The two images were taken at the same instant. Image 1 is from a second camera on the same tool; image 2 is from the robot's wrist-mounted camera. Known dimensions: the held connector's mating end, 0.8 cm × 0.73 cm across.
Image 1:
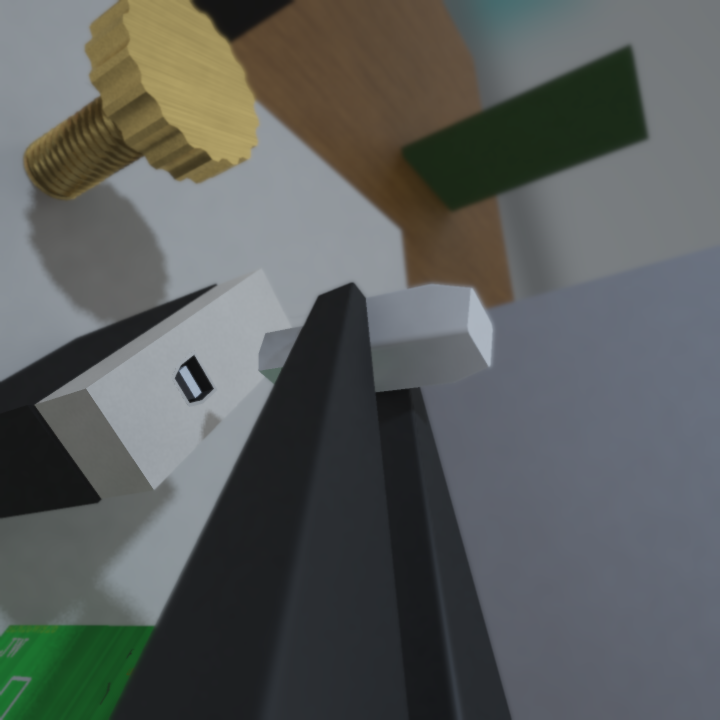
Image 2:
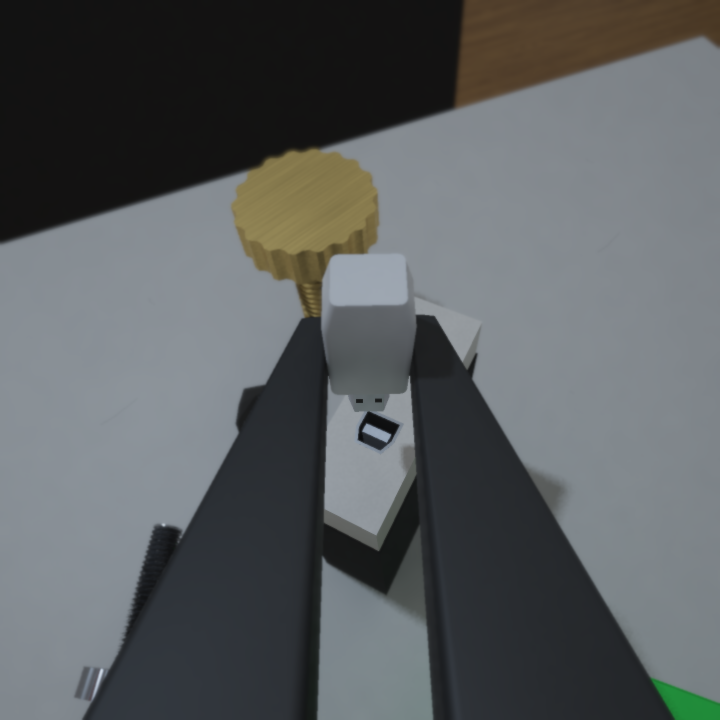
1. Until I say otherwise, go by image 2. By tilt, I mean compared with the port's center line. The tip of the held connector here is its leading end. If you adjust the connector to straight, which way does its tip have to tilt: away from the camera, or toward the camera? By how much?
Toward the camera, 4.5 degrees
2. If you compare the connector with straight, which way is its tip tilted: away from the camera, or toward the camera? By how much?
Away from the camera, 4.5 degrees
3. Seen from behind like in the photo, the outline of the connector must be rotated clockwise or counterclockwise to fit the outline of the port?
clockwise
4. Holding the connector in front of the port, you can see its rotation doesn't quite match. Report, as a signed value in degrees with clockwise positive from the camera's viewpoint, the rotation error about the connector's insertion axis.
-28.3 degrees
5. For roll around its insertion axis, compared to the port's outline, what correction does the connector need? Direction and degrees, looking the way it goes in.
Clockwise 28.3°
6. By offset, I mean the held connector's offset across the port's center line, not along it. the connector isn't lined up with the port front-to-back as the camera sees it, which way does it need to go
back, away from the camera
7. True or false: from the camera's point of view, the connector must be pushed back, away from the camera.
True
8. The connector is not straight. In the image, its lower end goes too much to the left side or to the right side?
left
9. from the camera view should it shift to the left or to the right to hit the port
to the right
